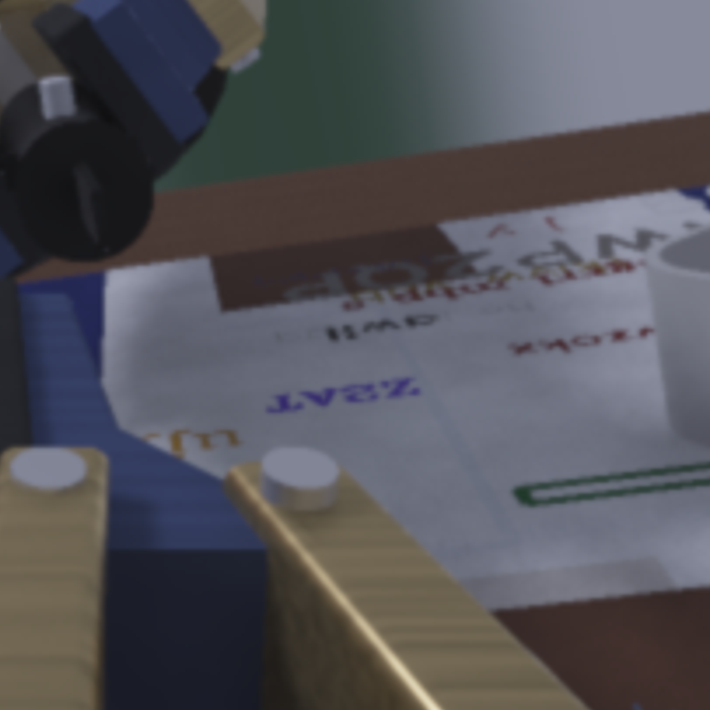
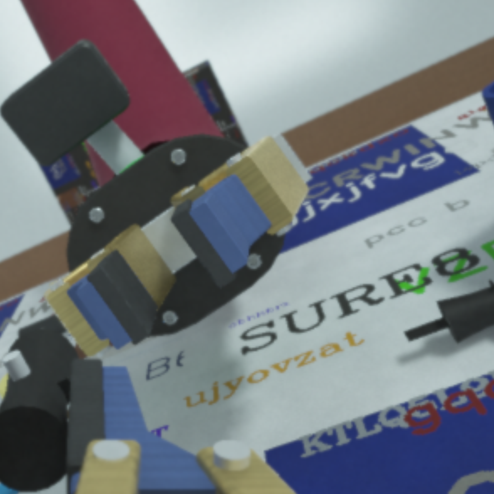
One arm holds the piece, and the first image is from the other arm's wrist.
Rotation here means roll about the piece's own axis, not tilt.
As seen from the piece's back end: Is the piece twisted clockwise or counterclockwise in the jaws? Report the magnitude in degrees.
counterclockwise, 27°
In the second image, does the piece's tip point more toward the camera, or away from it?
away
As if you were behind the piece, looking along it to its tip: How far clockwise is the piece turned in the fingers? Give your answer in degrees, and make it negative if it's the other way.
-27
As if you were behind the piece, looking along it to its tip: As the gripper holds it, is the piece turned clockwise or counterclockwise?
counterclockwise
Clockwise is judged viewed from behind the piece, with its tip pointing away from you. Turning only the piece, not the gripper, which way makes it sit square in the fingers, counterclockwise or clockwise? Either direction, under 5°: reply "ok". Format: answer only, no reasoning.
clockwise
